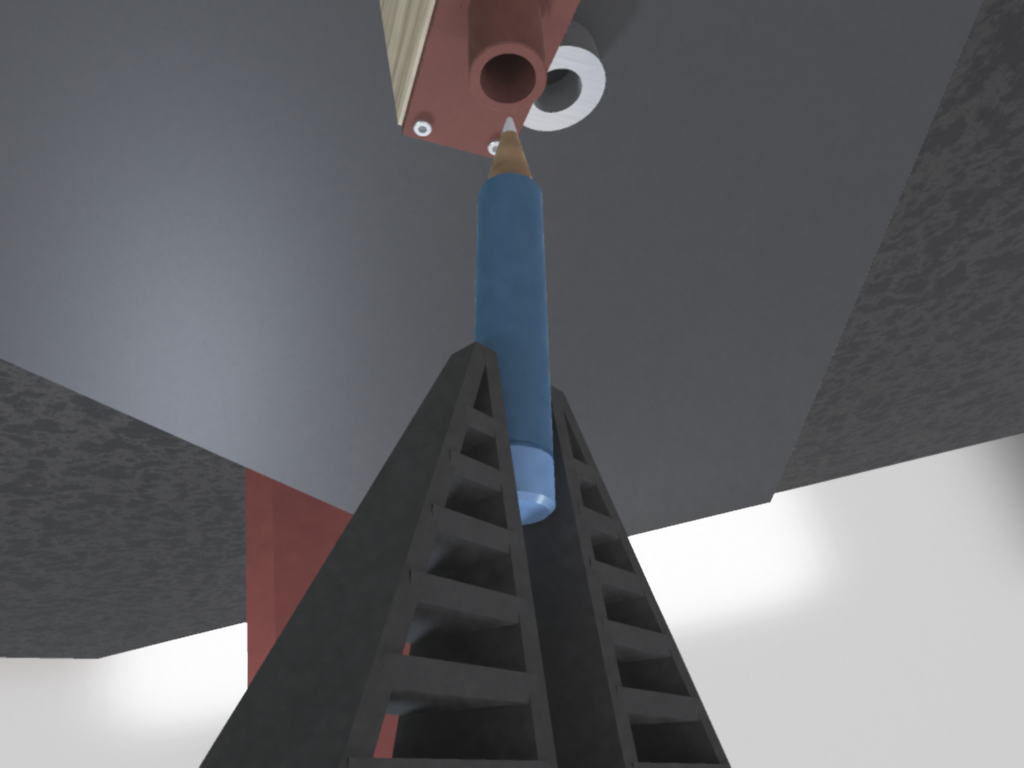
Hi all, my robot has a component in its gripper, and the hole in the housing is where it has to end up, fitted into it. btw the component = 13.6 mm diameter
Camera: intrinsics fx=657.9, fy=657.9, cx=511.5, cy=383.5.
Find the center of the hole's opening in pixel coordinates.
(508, 79)
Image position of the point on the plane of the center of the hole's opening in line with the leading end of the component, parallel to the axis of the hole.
(506, 69)
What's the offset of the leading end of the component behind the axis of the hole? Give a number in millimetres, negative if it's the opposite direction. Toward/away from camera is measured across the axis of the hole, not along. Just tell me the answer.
-2.7
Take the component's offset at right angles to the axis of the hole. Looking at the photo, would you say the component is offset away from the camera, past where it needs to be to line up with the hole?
No
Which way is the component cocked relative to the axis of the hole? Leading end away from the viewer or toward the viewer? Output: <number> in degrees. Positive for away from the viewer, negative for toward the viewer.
+1.9
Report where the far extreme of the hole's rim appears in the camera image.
(509, 103)
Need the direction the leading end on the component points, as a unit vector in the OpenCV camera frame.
[-0.01, -0.86, 0.51]
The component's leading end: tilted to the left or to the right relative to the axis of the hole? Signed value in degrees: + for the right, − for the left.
+2.0
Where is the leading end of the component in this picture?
(509, 119)
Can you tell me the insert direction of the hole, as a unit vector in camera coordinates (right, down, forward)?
[-0.04, -0.87, 0.49]
